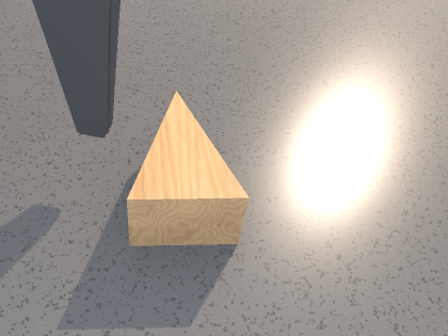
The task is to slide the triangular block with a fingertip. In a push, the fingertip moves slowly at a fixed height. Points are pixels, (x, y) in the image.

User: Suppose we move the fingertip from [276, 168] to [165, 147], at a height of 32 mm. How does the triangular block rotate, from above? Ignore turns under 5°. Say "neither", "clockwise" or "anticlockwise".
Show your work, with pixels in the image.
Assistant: In the image, it goes mostly left.
The center of mass is at [181, 180]. Projected to the push's height, it's at [182, 163].
The push's line passes above the center of mass.
Pushing left, above the center of mass, turns it counterclockwise.
Answer: anticlockwise
